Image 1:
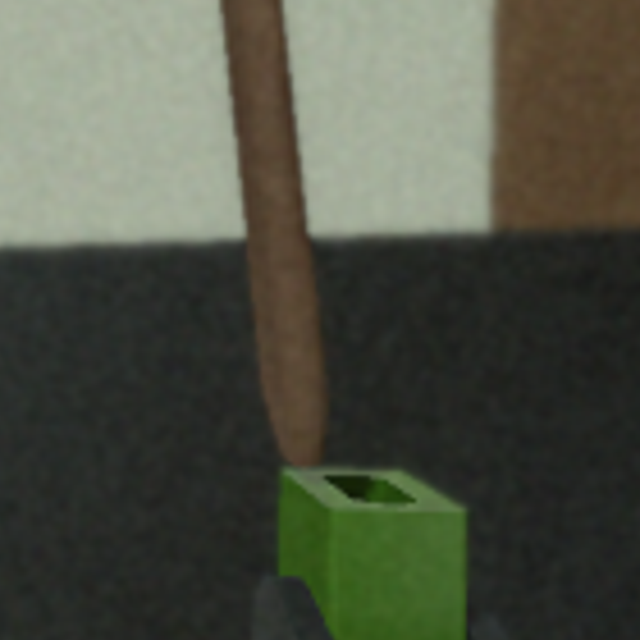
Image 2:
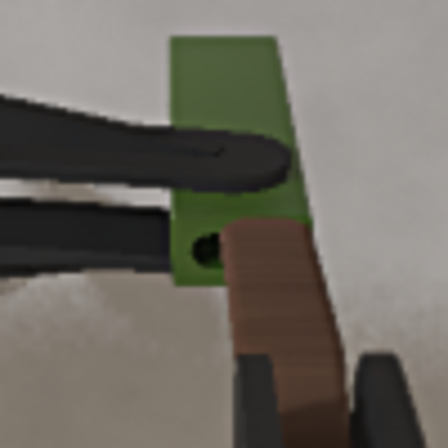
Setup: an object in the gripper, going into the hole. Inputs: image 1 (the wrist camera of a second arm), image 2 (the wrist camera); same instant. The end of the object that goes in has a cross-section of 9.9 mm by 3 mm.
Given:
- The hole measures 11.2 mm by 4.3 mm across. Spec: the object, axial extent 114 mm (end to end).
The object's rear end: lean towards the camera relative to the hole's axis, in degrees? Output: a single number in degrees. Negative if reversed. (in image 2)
7
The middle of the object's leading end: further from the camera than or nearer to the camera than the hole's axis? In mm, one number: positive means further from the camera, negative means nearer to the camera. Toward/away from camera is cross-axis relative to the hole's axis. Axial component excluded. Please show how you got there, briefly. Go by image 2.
Image 2: leading end at (264, 224), hole at (241, 251)
Image 1: leading end at (301, 460), hole at (368, 488)
Let g be the gap along the axis, d the offset away from image 2's camera, and s the offset to the right in image 2
s ≈ 2.8 mm
In image 2 it looks -2.6 mm out along the axis: 0.44 g + 0.9 d - 0.02 s = -2.6
In image 1 it looks 1.6 mm out along the axis: 0.99 g + 0.06 d + 0.15 s = 1.6
Solving: g = 1.4 mm, d = -3.5 mm
Answer: -3.5
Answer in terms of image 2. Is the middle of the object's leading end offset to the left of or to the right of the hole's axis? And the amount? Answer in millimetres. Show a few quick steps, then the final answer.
Leading end at (264, 224), hole at (241, 251)
Gap along the axis ≈ 1.4 mm
Pushed straight in, it lands at (263, 219)
Its miss has a component of 25.5 px to the right
Scale that way ≈ 9.11 px/mm
Offset = 25.5 / 9.11 = 2.8 mm
Answer: 2.8 mm right
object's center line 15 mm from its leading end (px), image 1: (276, 236)
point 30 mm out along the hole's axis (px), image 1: (370, 34)
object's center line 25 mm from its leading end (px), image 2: (280, 306)
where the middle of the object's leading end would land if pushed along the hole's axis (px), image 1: (301, 481)
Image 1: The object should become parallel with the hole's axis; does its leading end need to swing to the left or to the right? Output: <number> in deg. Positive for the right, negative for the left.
-7
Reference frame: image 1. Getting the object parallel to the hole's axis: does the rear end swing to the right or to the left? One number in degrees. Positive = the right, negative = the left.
7
